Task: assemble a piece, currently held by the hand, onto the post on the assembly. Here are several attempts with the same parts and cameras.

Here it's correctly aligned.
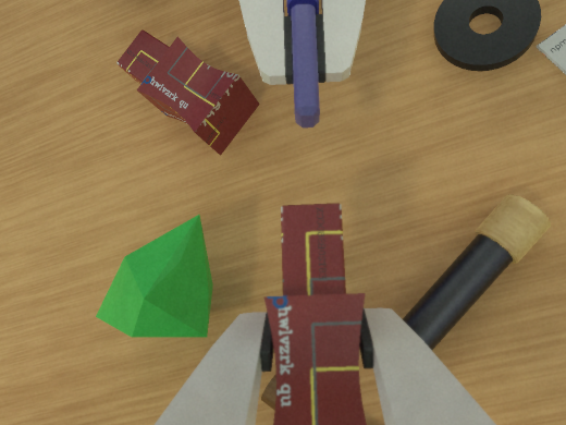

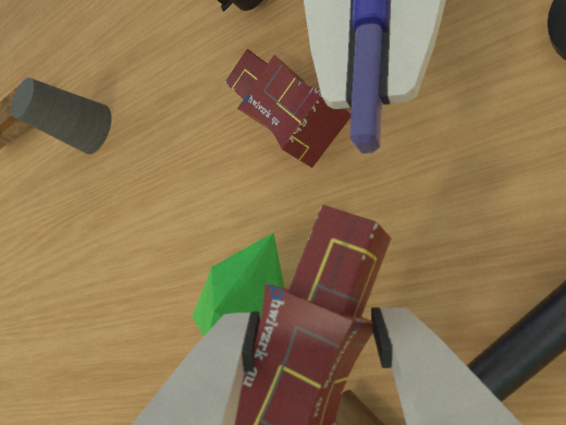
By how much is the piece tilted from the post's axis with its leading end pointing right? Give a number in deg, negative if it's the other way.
18

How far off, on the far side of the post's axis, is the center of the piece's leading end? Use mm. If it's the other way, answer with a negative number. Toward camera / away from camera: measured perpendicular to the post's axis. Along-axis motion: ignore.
-2.8

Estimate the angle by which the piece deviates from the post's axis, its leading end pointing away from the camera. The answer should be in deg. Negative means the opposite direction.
-5

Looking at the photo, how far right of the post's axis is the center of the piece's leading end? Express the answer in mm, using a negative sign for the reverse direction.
-0.7

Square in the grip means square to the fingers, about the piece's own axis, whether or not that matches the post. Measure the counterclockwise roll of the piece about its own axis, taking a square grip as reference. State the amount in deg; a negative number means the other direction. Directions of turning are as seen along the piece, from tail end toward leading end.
21
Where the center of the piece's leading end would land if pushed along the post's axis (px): (362, 144)
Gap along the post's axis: 20.4 mm

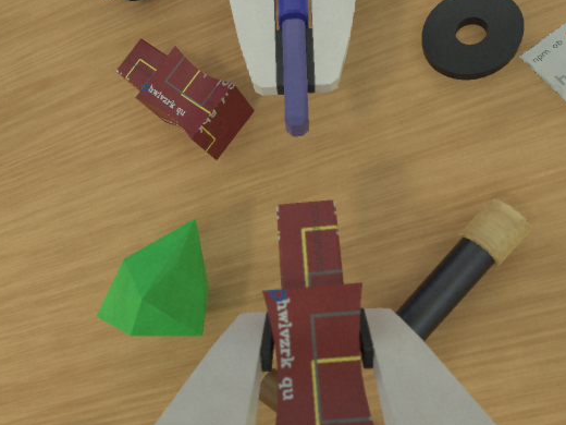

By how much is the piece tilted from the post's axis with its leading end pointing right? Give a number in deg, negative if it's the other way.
-2

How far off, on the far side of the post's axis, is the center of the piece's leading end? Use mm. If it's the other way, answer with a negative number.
-3.8

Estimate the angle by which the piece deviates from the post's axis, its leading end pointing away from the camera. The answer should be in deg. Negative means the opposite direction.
6

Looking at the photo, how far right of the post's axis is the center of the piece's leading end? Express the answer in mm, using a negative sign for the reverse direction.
1.8

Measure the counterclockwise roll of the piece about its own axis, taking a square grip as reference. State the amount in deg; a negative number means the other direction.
1
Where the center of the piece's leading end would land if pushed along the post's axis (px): (303, 124)
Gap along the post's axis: 26.0 mm

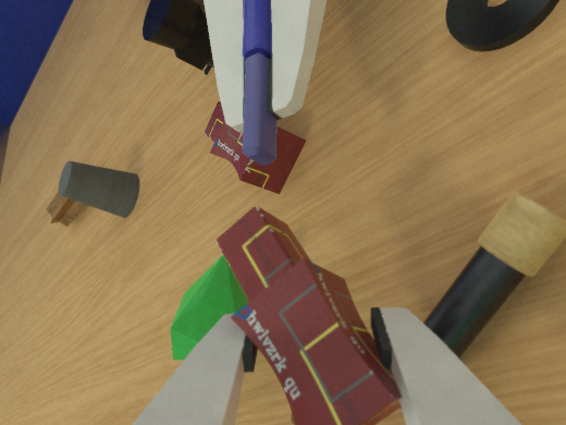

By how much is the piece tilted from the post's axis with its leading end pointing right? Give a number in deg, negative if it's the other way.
-28

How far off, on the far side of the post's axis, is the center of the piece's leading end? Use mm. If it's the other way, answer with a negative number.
-1.8

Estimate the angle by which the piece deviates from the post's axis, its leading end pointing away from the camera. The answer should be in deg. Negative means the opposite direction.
18

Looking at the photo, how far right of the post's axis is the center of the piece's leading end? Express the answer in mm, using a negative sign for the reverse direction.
-1.3

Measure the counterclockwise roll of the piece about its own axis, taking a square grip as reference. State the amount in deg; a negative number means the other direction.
26
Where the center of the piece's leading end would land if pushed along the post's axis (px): (255, 157)
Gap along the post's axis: 22.5 mm
